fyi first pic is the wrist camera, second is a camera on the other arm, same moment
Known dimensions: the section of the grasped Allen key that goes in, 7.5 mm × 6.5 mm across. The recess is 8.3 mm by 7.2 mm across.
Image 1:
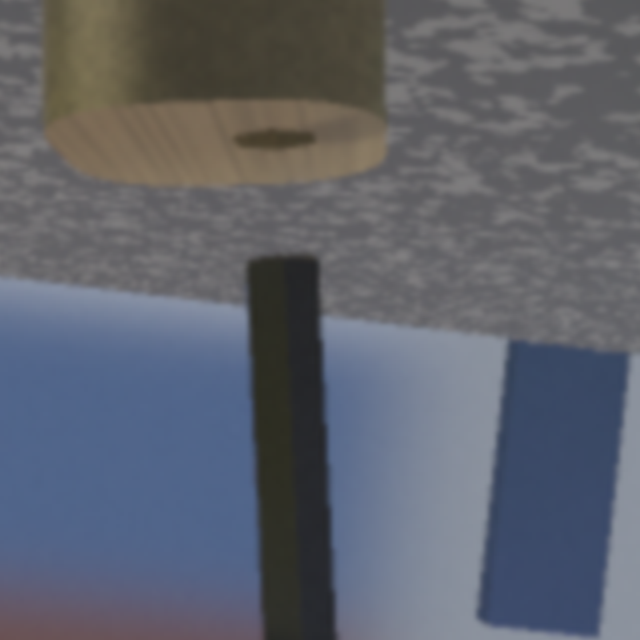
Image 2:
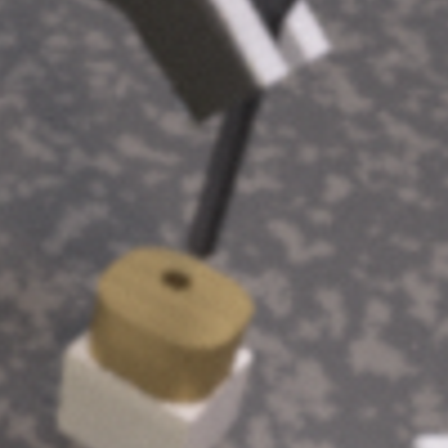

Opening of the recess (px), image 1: x=274, y=139
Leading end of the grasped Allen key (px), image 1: x=281, y=259
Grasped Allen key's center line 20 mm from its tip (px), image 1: x=291, y=480
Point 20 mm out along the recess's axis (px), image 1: x=277, y=366
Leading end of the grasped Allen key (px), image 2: x=199, y=251
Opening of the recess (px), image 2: x=176, y=280
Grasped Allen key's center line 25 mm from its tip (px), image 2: x=226, y=157
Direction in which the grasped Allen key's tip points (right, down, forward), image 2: [-0.17, 0.81, 0.56]
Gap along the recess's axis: 10 mm
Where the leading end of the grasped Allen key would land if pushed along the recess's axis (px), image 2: x=189, y=286
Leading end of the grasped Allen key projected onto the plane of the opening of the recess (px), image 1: x=279, y=148
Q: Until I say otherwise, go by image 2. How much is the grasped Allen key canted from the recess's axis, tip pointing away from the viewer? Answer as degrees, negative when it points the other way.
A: -2
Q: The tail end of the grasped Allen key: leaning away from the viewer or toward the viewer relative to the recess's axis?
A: Away
